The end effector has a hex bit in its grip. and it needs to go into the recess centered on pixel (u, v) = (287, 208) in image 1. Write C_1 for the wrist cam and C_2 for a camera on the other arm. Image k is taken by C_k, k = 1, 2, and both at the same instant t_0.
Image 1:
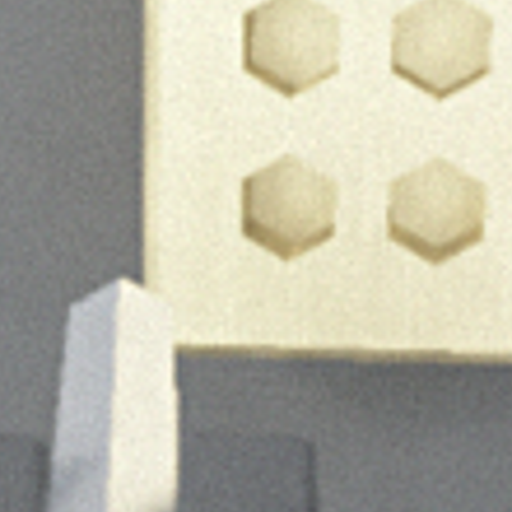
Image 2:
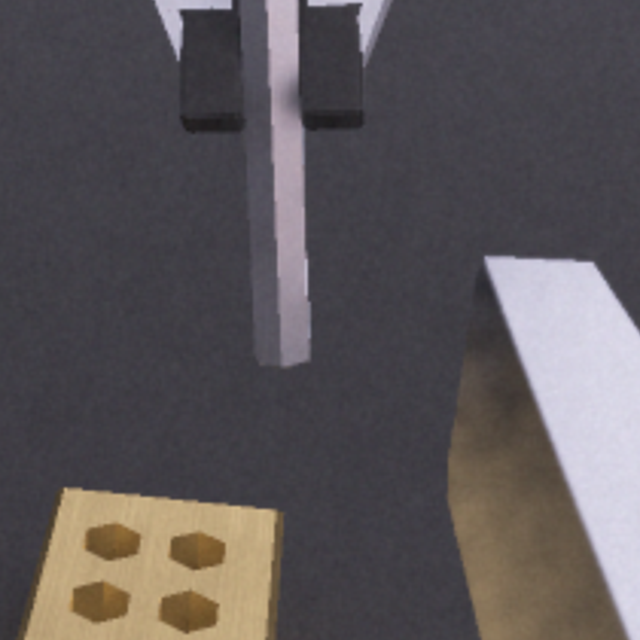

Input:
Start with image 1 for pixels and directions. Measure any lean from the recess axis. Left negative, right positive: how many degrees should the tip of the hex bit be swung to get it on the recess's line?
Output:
7°
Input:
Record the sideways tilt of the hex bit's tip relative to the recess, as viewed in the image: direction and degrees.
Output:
Left, 7°
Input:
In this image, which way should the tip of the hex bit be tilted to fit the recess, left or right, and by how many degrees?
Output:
Right, 7 degrees
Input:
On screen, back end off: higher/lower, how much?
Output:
Lower, 7°
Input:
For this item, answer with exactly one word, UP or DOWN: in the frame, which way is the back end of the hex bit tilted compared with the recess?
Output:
DOWN
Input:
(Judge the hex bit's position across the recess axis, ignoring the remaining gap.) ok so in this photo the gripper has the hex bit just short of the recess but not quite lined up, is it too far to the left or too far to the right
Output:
too far to the left
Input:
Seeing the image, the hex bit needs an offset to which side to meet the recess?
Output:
The right
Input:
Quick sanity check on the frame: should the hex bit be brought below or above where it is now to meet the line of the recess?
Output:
Above
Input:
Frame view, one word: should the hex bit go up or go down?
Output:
up
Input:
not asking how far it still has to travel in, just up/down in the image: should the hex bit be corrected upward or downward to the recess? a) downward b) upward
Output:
b
